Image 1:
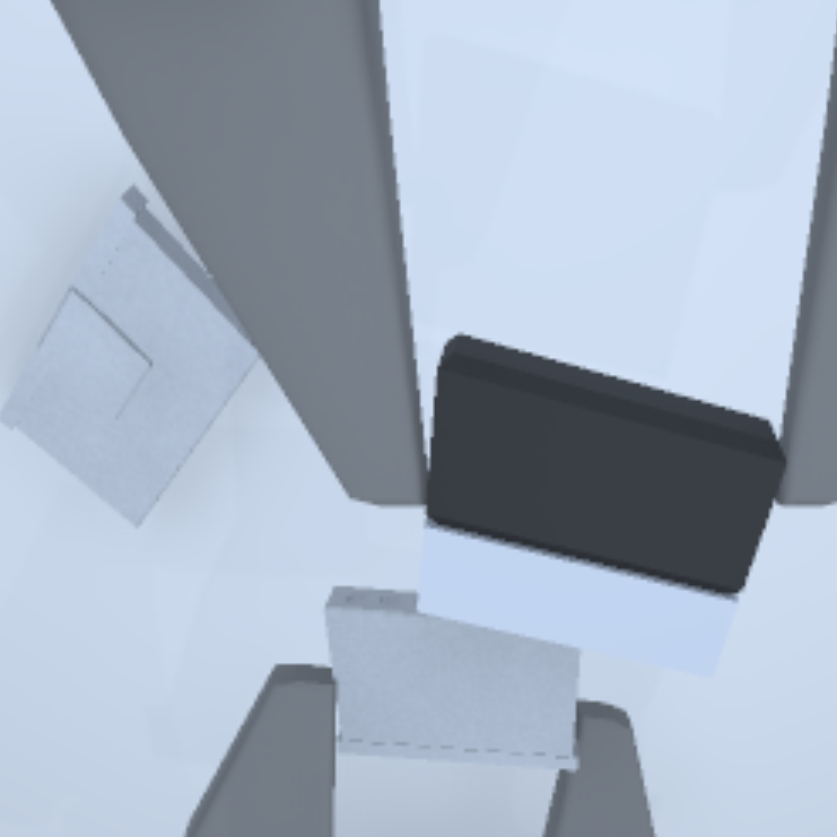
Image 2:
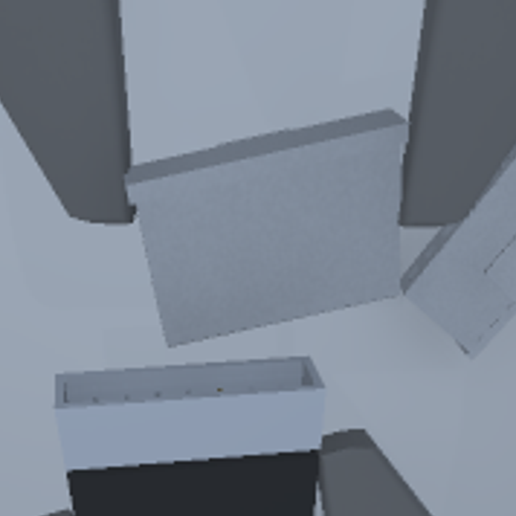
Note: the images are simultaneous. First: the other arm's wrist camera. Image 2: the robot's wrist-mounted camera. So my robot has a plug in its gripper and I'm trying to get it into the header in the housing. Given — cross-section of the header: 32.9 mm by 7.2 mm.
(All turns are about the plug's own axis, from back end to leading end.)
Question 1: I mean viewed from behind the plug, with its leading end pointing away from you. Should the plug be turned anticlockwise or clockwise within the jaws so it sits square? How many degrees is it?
clockwise, 11°
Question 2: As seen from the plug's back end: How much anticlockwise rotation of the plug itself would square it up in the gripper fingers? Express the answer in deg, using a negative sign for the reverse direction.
-11
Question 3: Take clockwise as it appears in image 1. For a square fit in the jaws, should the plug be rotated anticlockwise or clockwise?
anticlockwise
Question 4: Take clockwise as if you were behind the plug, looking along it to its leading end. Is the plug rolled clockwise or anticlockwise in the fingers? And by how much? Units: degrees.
anticlockwise, 11°
